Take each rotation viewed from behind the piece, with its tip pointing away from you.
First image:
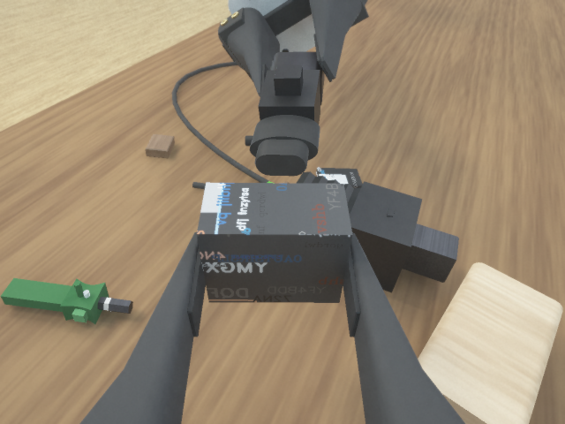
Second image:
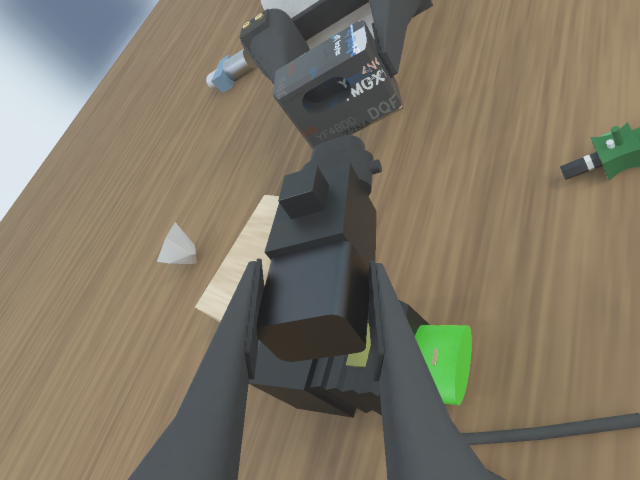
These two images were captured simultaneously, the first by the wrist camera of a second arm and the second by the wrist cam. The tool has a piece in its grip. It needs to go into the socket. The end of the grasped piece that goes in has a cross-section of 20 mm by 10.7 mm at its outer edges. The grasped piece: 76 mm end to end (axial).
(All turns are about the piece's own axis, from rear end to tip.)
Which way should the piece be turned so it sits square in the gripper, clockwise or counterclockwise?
clockwise
